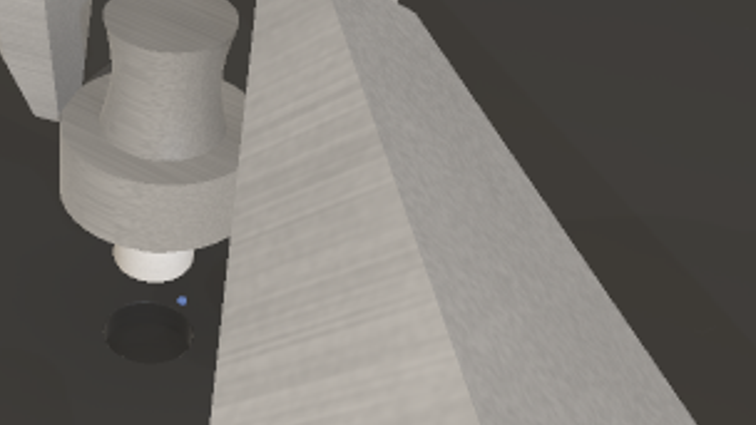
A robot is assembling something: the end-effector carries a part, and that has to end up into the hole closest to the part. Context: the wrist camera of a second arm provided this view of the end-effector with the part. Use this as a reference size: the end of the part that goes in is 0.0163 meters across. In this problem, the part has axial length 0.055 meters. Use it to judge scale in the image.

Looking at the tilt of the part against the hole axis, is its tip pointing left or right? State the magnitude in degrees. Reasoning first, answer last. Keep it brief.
Tip at (153, 257)
50 mm back along its center line: (168, 43)
If it were straight, that would be at (168, 43)
The difference has a component of 0.0 px right
At about 5.61 px/mm, that's 0.0 / 5.61 = 0.0 mm
Its rear end leans asin(0.0 / 50) = 0° that way
So: 0°

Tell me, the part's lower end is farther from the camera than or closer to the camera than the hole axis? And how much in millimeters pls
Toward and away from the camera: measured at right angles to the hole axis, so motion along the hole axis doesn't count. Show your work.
Tip at (153, 257), hole at (148, 331)
Gap along the axis ≈ 16.2 mm
Pushed straight in, it lands at (148, 315)
Its miss has a component of 16.5 px farther from the camera
Scale that way ≈ 3.23 px/mm
Offset = 16.5 / 3.23 = 5.1 mm
So: farther, 5.1 mm
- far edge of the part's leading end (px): (154, 233)
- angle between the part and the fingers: 0°
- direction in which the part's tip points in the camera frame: [-0.01, 0.73, 0.69]
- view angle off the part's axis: 50°
